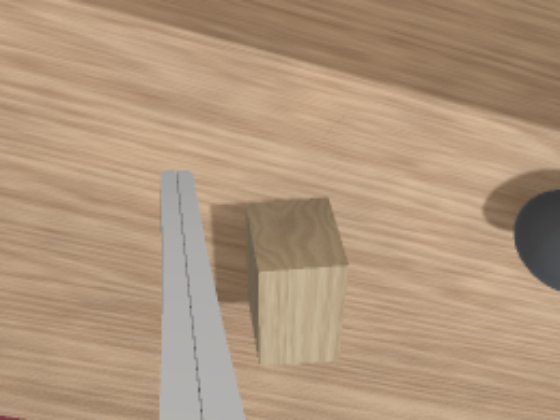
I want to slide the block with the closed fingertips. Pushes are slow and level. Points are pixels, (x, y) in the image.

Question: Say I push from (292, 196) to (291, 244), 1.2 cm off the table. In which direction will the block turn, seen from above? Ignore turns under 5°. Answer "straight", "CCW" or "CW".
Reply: straight
